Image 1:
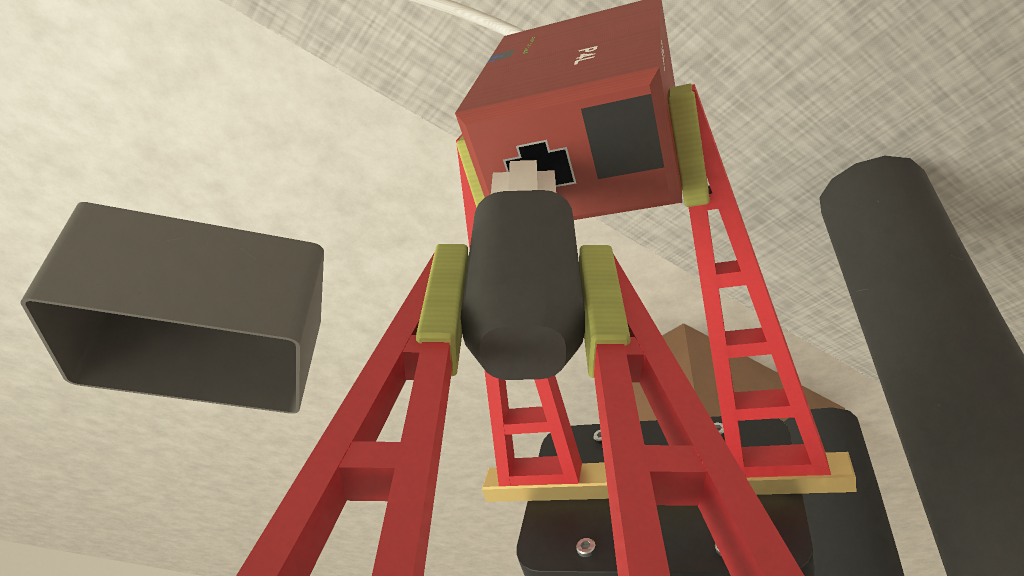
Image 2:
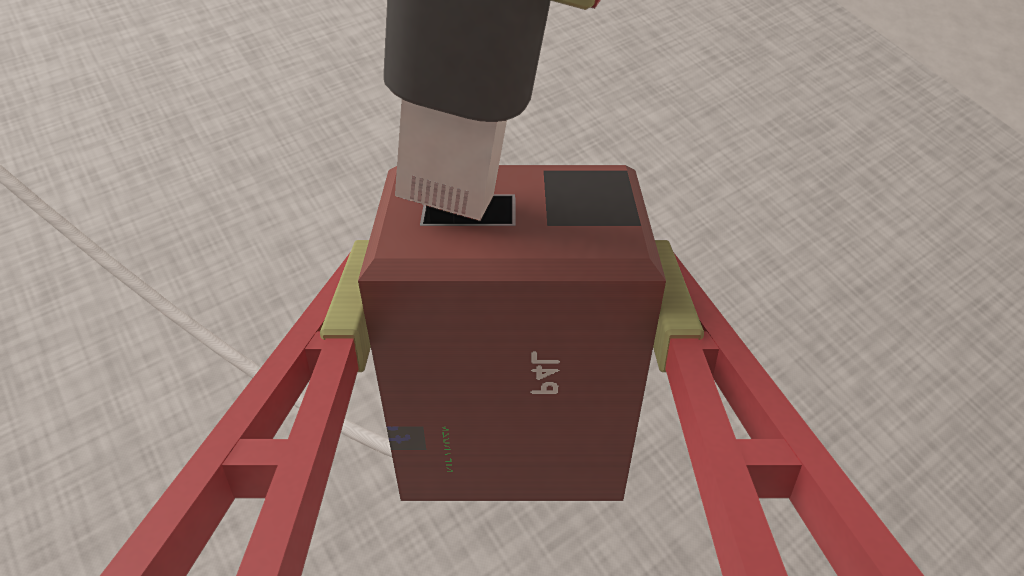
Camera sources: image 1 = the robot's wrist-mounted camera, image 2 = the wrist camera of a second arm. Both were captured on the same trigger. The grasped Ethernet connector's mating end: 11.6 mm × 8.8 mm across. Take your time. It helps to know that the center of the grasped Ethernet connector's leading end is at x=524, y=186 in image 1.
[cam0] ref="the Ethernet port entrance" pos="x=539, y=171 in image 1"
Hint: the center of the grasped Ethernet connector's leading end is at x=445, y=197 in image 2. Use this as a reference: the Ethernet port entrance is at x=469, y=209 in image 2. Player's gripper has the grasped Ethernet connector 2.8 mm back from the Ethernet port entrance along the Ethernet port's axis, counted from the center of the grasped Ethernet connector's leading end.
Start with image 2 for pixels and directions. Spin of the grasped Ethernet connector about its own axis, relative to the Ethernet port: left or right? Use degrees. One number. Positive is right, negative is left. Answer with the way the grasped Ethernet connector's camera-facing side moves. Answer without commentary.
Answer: -13.9
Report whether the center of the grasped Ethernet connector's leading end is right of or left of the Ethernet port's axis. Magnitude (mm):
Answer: left, 3.1 mm
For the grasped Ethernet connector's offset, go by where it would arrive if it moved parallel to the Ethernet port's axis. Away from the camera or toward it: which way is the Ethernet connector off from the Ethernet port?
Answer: toward
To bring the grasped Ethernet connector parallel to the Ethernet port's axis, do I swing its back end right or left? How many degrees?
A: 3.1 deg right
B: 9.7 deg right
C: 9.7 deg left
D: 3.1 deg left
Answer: C
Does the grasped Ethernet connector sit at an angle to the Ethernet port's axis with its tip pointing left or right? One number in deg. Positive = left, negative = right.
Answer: 9.7
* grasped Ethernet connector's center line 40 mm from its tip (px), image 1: x=523, y=310
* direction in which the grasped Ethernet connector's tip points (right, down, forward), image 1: [0.02, -0.56, 0.83]
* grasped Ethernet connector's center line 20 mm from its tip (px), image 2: x=463, y=49
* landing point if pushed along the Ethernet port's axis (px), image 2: x=446, y=214
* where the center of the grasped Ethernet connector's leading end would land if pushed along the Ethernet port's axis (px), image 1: x=526, y=180
